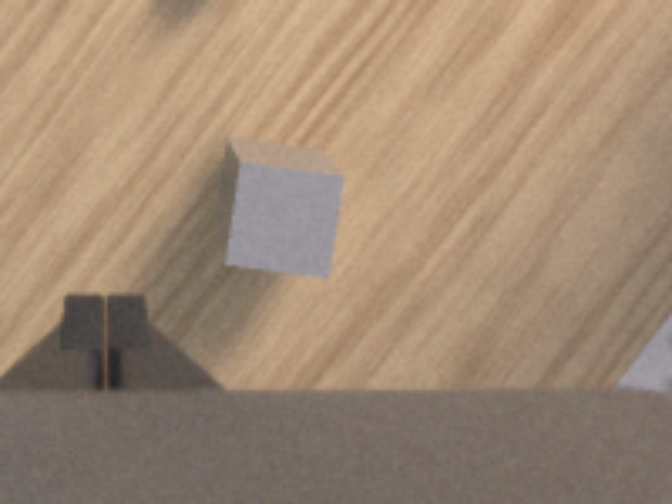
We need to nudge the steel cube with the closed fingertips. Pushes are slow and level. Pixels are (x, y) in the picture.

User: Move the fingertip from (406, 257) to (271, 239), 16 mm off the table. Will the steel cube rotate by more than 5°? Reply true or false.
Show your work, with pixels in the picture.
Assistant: In the picture, it goes mostly left.
The center of mass is at (275, 204).
The push's line passes below the center of mass.
Pushing left, below the center of mass, turns it clockwise.
Answer: true
